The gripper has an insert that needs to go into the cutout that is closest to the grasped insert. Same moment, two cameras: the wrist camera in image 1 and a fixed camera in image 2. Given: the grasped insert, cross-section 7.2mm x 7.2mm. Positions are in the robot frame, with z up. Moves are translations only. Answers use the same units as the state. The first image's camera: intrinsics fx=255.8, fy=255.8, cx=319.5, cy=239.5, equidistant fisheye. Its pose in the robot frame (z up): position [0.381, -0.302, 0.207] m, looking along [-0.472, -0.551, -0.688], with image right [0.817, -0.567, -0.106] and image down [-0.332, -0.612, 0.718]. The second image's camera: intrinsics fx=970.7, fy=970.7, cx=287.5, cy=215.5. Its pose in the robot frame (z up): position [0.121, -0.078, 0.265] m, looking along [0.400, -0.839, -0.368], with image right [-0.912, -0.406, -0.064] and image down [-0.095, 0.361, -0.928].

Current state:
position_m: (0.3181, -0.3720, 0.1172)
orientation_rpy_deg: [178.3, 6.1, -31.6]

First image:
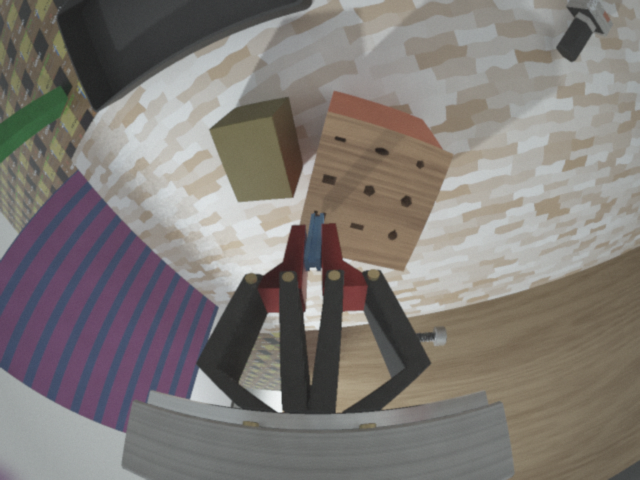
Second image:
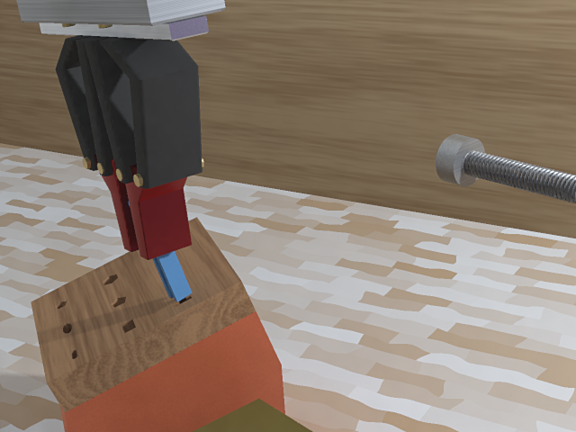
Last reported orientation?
[178.3, 6.1, -31.6]
